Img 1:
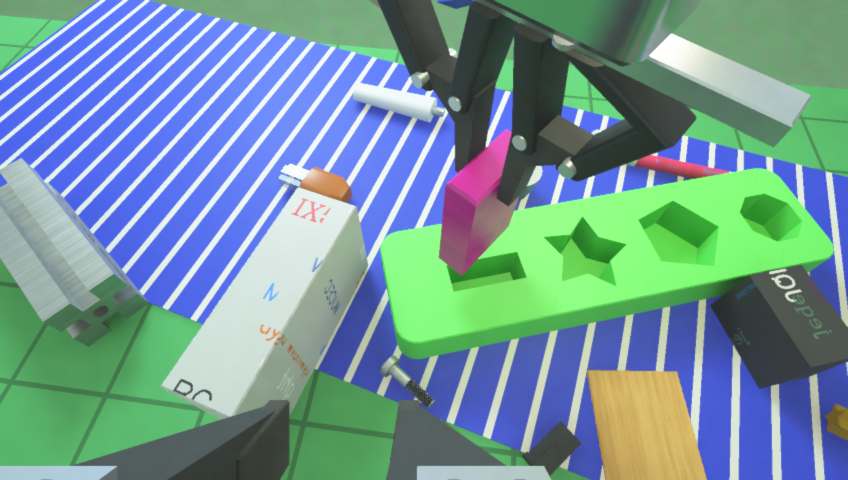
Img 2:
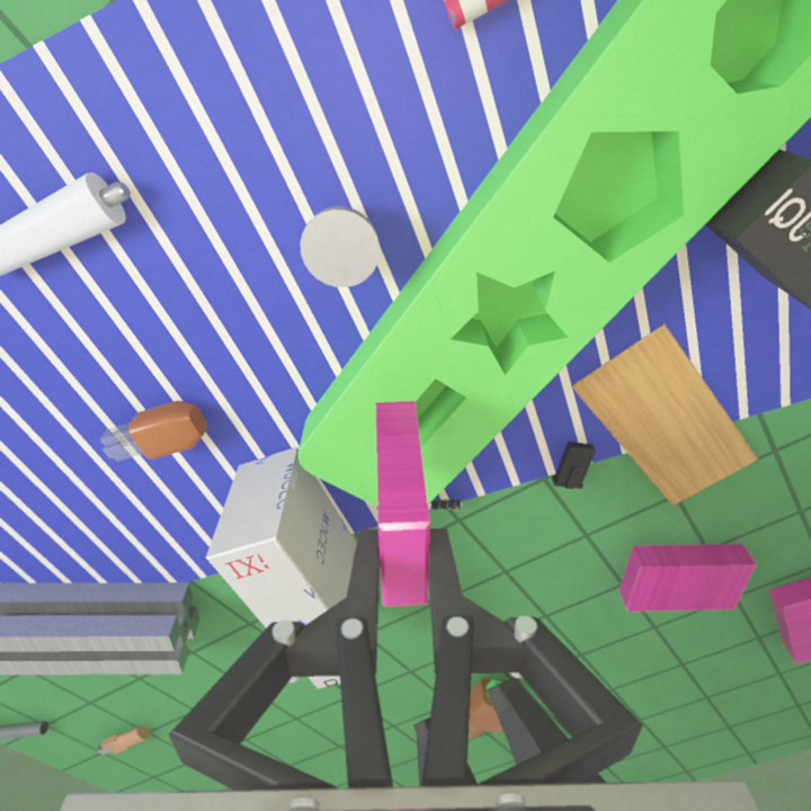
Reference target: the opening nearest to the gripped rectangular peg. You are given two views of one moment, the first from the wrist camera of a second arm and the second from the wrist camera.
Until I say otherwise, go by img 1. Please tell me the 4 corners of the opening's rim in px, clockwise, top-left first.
(446, 264), (517, 251), (526, 277), (453, 291)
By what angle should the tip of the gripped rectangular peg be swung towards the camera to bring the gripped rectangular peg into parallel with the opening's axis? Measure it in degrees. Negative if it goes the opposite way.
3
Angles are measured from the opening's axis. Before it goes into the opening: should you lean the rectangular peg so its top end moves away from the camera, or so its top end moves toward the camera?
away
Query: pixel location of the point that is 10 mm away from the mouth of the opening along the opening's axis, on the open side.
(488, 260)
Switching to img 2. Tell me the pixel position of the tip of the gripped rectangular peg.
(395, 438)
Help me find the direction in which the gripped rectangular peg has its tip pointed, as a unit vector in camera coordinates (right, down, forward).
[-0.06, -0.58, 0.81]
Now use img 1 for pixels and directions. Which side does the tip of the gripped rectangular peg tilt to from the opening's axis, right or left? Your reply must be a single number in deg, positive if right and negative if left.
-1
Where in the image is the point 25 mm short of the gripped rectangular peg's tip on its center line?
(481, 211)
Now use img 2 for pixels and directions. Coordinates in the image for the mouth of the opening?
(422, 420)
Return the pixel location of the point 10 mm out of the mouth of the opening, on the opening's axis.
(423, 437)
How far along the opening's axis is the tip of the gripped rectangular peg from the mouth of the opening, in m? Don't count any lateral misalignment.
0.012 m
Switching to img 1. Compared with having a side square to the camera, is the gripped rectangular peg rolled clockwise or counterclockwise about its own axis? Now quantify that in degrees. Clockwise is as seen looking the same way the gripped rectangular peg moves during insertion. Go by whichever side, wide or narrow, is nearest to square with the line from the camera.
28° clockwise
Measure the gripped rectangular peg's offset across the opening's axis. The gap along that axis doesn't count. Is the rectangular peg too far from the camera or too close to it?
Too far from the camera, by 6 mm.
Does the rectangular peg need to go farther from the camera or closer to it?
Closer to the camera, by 6 mm.
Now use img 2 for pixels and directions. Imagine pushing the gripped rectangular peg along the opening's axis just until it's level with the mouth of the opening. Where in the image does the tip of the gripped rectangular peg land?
(395, 418)
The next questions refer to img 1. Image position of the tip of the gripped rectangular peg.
(474, 243)
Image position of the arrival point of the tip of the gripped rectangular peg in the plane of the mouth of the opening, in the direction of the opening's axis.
(471, 257)
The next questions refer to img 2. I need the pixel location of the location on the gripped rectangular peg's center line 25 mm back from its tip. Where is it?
(399, 490)
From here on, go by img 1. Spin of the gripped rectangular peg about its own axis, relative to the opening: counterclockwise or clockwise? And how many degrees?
36° counterclockwise
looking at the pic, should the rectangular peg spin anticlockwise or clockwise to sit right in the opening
clockwise
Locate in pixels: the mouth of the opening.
(486, 271)
